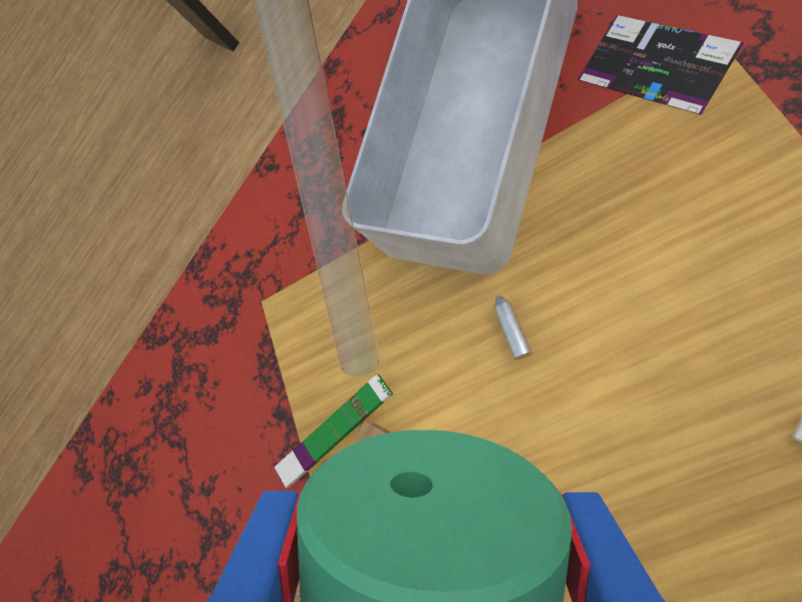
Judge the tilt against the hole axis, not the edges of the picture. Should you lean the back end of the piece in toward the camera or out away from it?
away
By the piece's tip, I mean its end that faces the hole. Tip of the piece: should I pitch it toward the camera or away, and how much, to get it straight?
Toward, 10°
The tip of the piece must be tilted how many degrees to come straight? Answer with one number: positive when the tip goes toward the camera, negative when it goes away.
+10°
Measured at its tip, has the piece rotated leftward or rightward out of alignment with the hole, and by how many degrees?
Rightward, 10°
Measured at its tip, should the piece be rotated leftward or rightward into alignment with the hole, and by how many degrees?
Leftward, 10°
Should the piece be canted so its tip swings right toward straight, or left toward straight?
Left
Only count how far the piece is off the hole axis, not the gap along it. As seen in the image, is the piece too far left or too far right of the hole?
Too far left
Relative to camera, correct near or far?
Near
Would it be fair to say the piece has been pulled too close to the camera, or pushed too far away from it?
pushed
